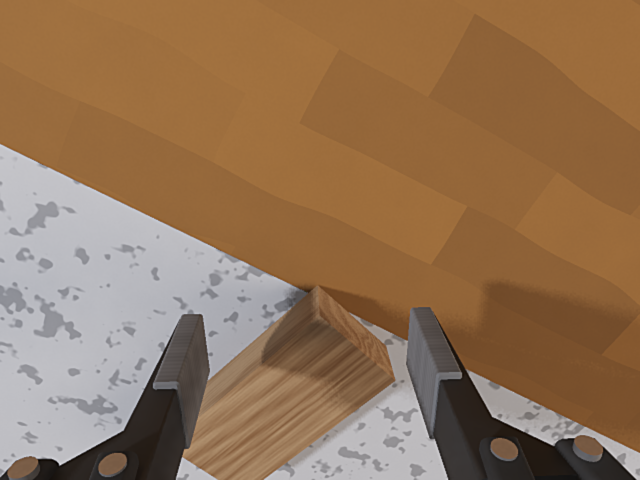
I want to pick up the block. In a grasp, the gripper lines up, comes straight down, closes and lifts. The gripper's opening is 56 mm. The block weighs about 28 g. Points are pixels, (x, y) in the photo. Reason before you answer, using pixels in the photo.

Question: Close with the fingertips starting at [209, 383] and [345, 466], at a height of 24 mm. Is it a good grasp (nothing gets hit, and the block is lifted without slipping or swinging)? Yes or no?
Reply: Way in: clear.
Between the pads: nothing. They close 5 mm short of it.
Answer: No
